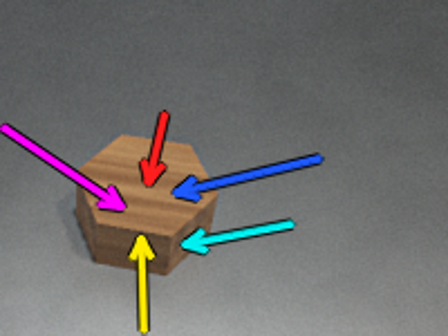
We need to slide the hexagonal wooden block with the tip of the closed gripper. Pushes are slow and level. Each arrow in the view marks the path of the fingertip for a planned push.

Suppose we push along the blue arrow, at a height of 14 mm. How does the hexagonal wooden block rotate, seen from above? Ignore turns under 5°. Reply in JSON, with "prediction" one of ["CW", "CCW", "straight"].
{"prediction": "straight"}
